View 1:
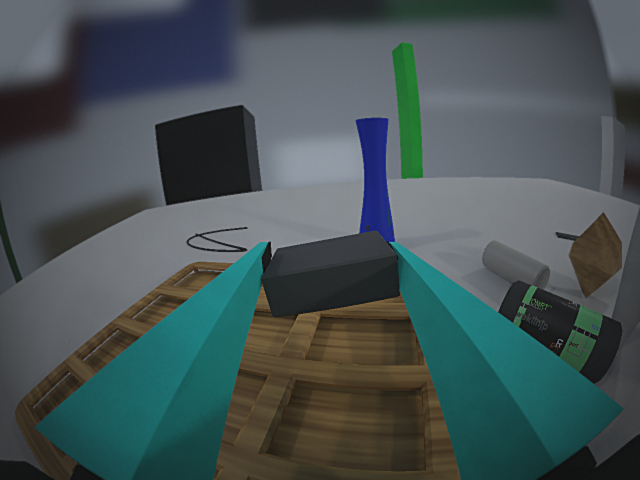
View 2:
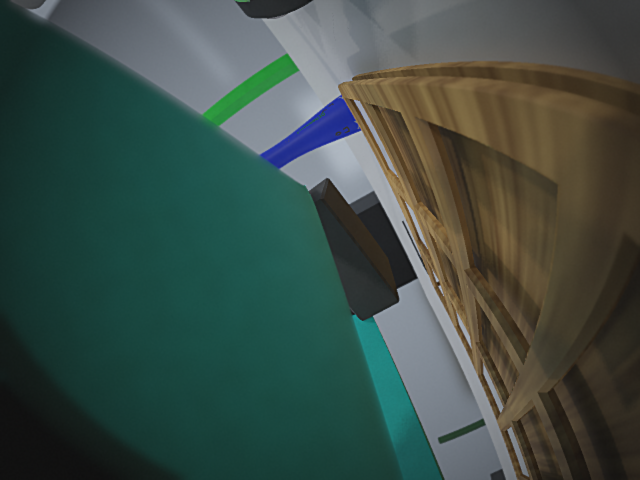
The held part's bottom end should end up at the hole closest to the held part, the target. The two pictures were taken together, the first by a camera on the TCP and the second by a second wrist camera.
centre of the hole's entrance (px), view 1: (364, 334)
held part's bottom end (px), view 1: (334, 289)
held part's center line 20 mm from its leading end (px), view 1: (327, 251)
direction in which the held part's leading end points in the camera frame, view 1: [0.19, 0.94, 0.27]
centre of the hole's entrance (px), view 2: (410, 173)
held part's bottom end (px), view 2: (363, 234)
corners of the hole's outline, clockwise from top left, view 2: (367, 106), (400, 117), (449, 248), (414, 204)
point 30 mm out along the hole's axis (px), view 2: (348, 207)
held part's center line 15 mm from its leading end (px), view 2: (336, 252)
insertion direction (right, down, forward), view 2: [0.85, -0.46, -0.24]
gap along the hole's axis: 30 mm
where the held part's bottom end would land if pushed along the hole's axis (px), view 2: (423, 202)
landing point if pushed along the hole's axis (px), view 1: (337, 336)

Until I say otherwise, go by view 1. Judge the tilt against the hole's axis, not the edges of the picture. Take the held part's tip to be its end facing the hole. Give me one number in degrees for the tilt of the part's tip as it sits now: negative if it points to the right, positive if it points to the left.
-6.6°

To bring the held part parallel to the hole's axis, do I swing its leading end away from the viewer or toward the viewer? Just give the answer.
away

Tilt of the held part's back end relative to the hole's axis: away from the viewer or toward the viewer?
away

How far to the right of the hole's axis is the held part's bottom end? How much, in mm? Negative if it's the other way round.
-15

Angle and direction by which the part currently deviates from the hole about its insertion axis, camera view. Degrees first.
12.4° counterclockwise

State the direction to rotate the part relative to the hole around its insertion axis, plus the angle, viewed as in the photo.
clockwise, 12.4°

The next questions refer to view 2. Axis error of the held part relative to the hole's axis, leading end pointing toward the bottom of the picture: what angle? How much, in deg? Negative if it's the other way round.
-4.8

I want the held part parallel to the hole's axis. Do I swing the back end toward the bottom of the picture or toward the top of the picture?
up
